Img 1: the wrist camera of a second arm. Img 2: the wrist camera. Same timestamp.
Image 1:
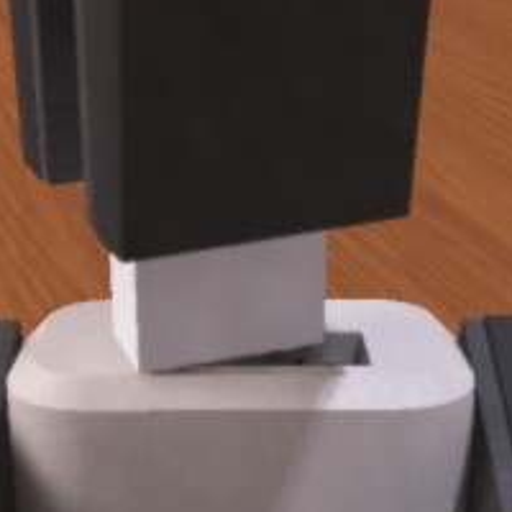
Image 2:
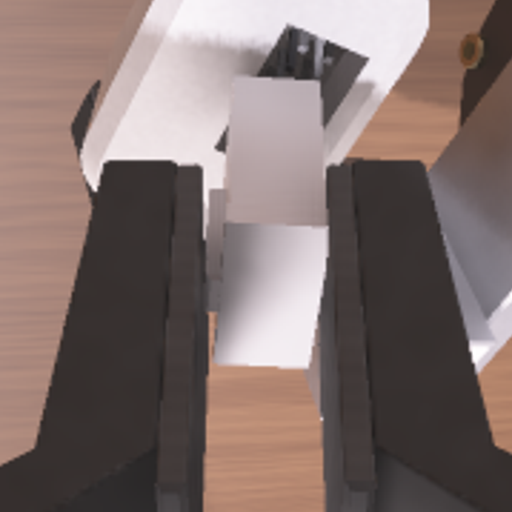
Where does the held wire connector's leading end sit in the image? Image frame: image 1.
[218, 340]
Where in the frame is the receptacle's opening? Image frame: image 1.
[270, 348]
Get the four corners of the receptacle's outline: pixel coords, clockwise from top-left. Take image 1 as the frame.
[175, 332], [361, 331], [372, 365], [170, 366]
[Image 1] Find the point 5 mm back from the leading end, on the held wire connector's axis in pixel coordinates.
[217, 284]
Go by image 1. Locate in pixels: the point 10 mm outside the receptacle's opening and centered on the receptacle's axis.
[271, 230]
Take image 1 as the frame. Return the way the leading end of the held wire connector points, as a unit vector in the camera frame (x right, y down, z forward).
[-0.01, 0.93, 0.37]
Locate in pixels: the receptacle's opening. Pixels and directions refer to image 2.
[289, 105]
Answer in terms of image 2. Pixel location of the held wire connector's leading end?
[268, 142]
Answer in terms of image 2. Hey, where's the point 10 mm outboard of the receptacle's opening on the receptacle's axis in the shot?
[281, 180]
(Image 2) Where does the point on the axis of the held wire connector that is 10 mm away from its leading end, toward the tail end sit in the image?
[269, 222]
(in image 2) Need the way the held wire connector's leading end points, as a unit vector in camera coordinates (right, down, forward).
[-0.02, -0.66, 0.75]
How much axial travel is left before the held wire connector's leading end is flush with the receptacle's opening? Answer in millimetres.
0.7 mm
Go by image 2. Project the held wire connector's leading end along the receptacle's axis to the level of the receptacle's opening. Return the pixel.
[269, 137]
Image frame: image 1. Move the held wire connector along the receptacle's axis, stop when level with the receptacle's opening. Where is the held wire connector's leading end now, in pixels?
[218, 348]
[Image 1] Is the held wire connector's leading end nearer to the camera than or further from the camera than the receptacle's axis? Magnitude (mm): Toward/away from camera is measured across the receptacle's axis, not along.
0.0 mm
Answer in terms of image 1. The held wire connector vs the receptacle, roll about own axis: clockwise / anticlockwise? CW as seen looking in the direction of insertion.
anticlockwise
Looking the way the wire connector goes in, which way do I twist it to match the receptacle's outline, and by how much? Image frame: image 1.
Clockwise, 20°
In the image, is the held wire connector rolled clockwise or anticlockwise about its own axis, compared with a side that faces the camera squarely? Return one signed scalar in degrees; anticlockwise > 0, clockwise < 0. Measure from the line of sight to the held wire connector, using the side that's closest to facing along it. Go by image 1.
19
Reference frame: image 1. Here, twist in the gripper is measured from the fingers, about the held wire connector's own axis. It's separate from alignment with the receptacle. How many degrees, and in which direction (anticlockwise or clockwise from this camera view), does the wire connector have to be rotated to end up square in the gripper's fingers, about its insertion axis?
5°, anticlockwise
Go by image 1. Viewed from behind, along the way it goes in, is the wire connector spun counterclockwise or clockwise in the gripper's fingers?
clockwise
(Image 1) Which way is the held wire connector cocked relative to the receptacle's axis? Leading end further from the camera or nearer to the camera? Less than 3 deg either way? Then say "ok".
further
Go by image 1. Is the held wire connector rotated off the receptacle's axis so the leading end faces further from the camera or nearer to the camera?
further
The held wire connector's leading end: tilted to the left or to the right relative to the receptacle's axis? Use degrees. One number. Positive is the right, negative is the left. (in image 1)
0
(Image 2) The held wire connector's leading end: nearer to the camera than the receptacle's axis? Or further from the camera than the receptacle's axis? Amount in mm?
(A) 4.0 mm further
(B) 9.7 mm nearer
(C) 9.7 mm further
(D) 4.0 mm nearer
A
